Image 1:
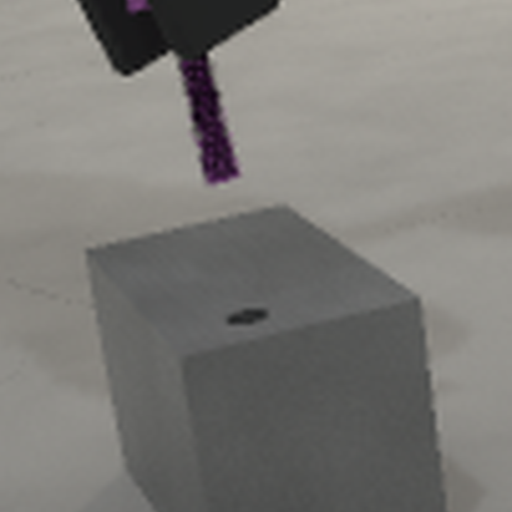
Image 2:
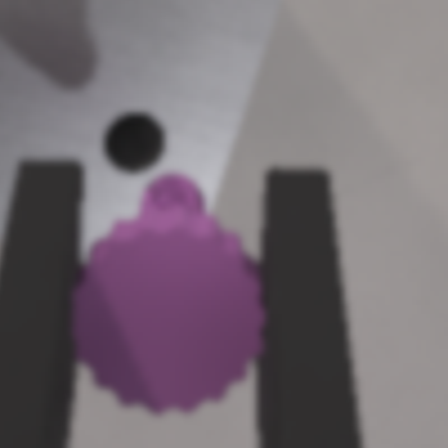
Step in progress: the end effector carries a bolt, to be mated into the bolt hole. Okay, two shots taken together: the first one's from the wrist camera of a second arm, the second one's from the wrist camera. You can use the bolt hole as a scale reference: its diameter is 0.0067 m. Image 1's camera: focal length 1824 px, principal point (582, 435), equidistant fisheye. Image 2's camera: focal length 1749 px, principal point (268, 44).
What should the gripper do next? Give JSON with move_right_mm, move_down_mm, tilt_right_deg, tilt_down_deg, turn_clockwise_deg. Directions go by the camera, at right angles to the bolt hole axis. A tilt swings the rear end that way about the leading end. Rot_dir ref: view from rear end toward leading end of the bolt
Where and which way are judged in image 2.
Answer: {"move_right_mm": 0.0, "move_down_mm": -0.5, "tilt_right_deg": 11, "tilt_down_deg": 0, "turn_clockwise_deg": 0}
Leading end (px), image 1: (223, 181)
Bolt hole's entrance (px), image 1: (247, 317)
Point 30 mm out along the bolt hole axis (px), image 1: (218, 121)
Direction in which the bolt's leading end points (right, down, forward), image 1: [0.21, 0.94, 0.26]
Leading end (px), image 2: (172, 202)
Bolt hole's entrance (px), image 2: (134, 142)
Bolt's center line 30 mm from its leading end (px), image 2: (168, 309)
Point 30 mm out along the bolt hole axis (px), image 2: (191, 223)
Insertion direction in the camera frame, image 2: [-0.24, -0.18, 0.95]
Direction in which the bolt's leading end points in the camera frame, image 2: [-0.04, -0.18, 0.98]
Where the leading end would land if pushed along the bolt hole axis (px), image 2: (134, 148)
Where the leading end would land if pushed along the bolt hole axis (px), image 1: (244, 318)

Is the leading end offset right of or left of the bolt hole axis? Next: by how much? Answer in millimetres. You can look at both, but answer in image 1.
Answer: Left, 0.5 mm
